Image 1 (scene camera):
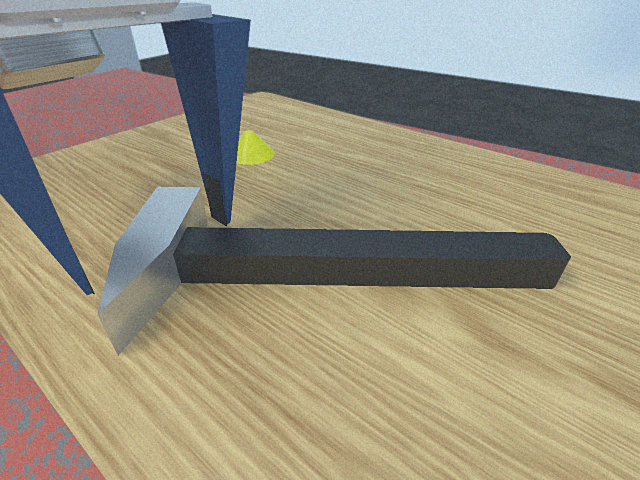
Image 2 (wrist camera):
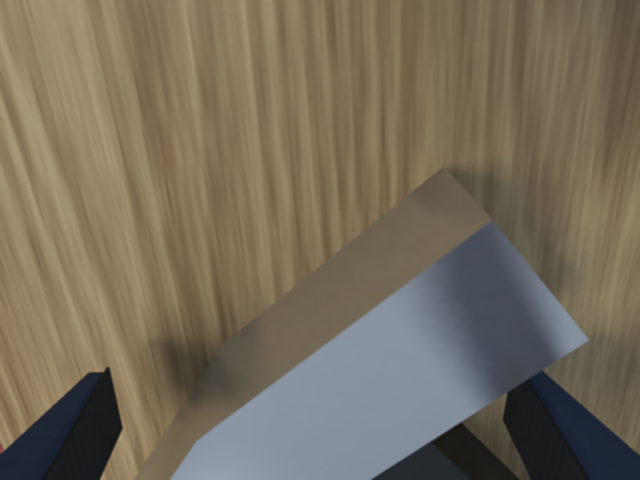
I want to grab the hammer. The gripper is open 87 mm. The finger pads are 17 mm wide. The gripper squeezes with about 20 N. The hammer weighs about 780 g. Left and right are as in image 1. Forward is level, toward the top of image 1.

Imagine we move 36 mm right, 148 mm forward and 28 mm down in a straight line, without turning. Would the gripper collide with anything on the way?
Yes
